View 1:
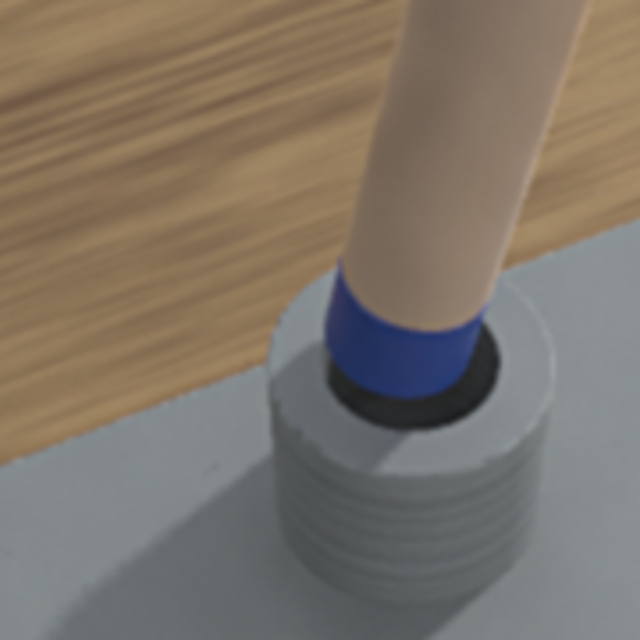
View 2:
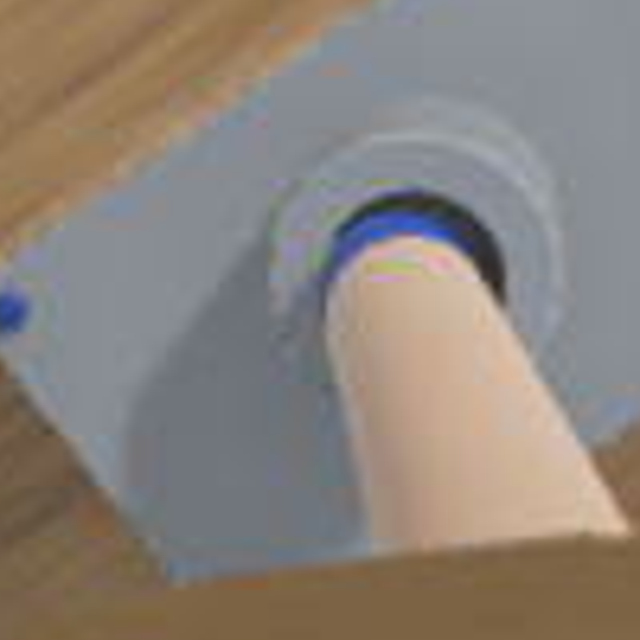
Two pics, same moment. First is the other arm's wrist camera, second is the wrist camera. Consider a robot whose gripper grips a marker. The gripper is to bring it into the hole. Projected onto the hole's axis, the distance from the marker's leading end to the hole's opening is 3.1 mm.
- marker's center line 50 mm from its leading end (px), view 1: [486, 38]
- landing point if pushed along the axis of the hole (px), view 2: [397, 280]
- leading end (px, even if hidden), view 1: [395, 342]
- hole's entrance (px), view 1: [411, 360]
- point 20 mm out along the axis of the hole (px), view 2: [400, 329]
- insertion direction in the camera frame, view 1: [-0.04, 0.51, 0.86]
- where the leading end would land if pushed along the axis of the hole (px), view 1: [395, 358]
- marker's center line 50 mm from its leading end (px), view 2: [449, 421]
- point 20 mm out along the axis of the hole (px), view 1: [413, 248]
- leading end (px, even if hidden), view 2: [395, 287]

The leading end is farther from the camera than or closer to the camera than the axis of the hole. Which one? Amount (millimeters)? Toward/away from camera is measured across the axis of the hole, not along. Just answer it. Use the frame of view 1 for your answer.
0 mm

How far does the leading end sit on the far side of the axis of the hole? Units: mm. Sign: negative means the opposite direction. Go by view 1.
0
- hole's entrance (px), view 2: [414, 280]

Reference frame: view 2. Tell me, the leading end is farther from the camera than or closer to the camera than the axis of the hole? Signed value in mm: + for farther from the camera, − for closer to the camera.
1

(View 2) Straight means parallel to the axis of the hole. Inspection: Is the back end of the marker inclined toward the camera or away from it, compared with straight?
The back end is inclined 4° toward the camera.
